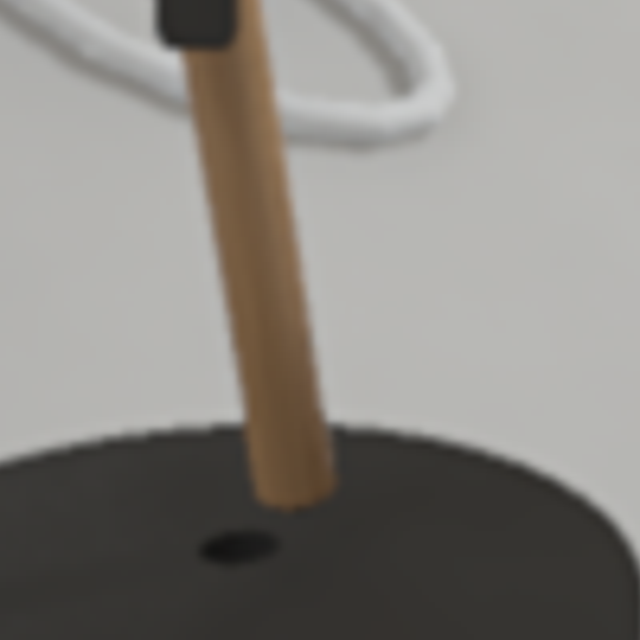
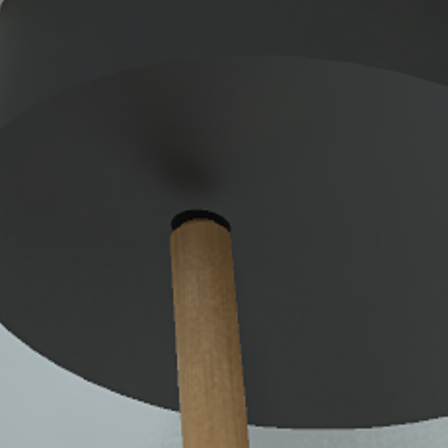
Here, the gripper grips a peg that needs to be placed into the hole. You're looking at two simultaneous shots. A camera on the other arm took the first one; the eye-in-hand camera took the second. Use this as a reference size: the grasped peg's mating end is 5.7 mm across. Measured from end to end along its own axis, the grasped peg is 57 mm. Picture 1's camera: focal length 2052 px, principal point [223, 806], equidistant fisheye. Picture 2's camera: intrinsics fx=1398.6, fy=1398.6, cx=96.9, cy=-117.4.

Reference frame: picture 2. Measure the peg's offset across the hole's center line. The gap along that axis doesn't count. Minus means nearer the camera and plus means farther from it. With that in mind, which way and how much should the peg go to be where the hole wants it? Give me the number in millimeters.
+4.6 mm
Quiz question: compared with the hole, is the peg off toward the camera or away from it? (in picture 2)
Toward it
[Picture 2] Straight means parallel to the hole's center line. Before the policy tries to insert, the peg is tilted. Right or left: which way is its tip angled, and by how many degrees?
Left, 8 degrees
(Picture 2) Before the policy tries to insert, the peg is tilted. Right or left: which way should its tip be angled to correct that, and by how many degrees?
Right, 8 degrees
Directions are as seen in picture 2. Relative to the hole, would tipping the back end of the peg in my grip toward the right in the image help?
No
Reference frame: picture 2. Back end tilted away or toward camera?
away
